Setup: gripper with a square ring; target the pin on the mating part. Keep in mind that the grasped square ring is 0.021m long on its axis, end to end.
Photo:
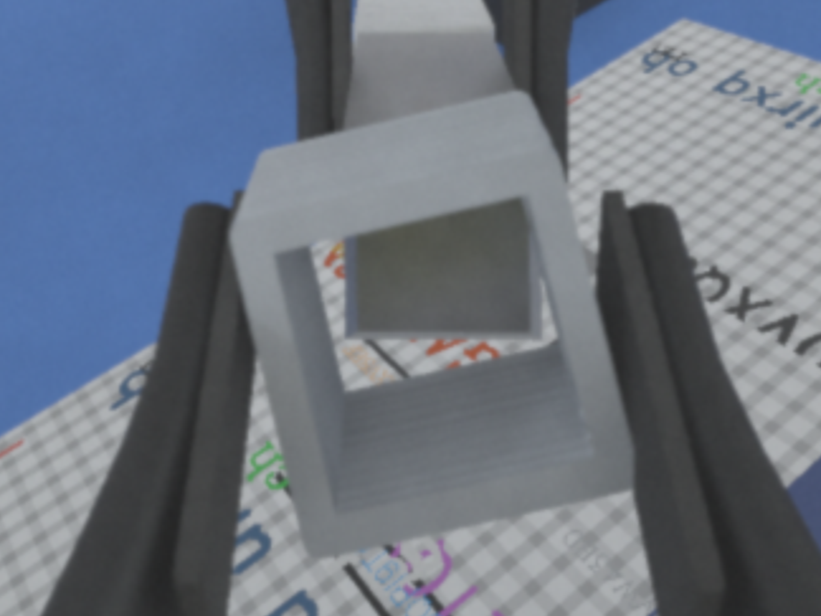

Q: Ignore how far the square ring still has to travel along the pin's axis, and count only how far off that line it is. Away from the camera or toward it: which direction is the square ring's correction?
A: Toward the camera.
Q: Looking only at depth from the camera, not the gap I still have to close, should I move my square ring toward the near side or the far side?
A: Toward the near side.
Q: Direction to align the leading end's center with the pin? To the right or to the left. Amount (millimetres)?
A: 1.9 mm right
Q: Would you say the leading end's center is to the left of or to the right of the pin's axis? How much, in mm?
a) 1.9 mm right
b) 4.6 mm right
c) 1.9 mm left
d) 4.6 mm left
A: c
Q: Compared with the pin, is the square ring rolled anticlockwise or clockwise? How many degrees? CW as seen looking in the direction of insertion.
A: 13° anticlockwise
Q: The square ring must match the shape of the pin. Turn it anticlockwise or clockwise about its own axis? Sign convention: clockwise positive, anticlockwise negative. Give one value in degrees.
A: +13
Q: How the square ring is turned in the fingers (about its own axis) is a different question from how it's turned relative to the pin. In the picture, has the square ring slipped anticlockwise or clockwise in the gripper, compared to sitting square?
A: anticlockwise
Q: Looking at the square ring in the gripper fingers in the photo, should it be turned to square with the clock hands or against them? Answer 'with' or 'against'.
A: with
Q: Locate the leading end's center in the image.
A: (424, 258)
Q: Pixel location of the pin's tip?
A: (442, 244)
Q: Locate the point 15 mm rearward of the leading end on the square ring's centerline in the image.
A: (429, 322)
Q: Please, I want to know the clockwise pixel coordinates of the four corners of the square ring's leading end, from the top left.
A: (254, 151), (527, 87), (598, 368), (321, 430)
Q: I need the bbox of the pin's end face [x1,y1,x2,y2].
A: [354, 156, 531, 333]
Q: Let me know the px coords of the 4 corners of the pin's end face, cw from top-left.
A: (354, 156), (527, 156), (531, 333), (357, 332)
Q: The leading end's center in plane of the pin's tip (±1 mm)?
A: Yes
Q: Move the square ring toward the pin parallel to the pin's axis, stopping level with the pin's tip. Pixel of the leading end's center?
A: (424, 258)
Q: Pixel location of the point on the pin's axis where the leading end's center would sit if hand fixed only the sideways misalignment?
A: (442, 244)
